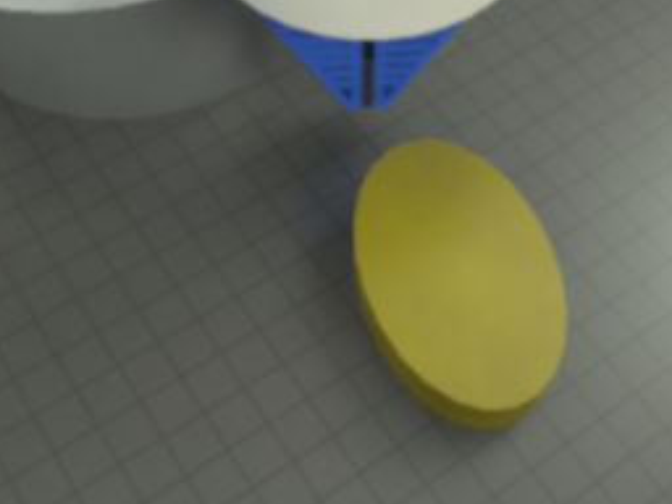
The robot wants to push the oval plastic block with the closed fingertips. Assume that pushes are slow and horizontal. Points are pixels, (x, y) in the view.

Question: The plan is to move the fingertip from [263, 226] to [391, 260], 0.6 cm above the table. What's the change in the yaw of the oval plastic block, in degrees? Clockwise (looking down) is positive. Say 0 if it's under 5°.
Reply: 0
